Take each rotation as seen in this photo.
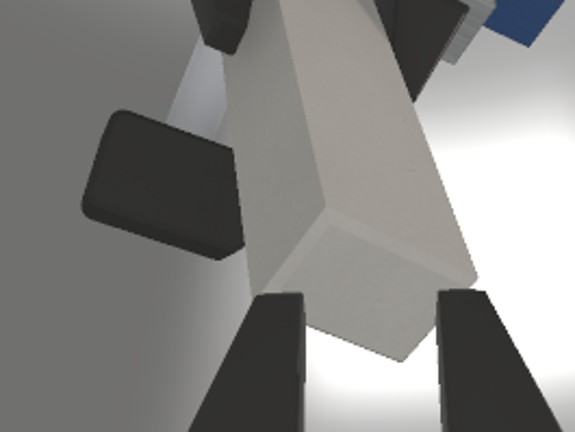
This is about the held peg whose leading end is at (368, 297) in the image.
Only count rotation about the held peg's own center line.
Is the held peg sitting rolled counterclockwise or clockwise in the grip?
clockwise
